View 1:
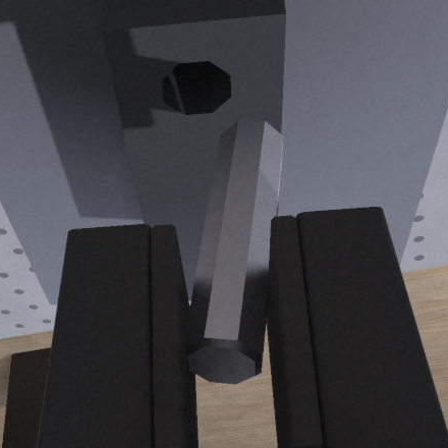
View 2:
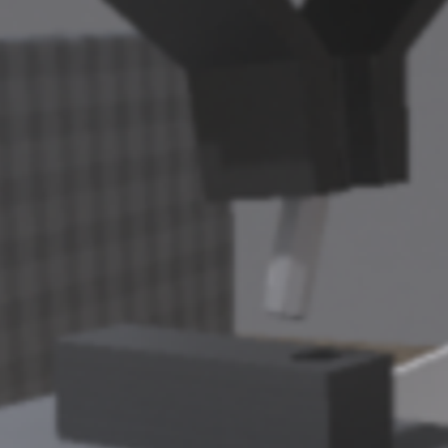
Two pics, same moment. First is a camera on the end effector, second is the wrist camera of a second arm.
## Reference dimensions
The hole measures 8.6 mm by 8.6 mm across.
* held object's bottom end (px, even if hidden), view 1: (252, 142)
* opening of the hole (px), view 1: (196, 89)
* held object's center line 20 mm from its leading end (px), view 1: (234, 269)
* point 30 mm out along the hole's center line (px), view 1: (206, 295)
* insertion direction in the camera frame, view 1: [-0.02, -0.86, 0.51]
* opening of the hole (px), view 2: (314, 356)
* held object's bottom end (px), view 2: (284, 315)
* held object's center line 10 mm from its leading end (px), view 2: (295, 257)
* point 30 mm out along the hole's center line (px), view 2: (313, 180)
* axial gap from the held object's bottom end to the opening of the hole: 8 mm
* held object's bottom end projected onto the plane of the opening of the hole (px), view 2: (285, 361)
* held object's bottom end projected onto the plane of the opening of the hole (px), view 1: (247, 95)
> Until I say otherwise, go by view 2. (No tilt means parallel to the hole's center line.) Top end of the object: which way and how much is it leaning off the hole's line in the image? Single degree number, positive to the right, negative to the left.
11°
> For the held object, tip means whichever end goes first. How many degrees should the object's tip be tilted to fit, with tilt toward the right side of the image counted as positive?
11°
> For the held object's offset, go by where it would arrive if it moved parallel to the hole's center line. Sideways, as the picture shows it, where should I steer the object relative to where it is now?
Further right
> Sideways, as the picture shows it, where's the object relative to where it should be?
Too far left
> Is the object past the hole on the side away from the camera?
No
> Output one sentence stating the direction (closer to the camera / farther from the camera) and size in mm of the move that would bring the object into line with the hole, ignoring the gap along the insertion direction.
Move it 4 mm farther from the camera.
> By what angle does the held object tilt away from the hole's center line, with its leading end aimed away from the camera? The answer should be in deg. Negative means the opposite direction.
-4
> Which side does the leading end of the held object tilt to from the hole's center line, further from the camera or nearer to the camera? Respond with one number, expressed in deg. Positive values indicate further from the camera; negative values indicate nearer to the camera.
-4
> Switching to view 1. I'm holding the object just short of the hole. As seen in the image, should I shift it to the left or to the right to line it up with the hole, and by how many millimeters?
To the left, 6 mm
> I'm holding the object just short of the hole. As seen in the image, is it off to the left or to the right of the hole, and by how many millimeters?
To the right, 6 mm
